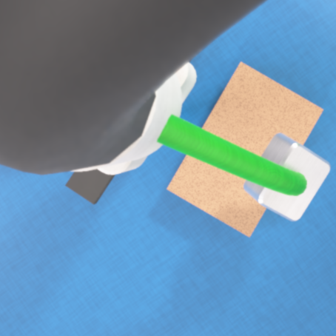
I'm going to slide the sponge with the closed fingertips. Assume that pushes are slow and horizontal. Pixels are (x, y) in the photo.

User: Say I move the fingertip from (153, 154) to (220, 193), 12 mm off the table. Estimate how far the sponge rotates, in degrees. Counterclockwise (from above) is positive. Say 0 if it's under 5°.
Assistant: 27
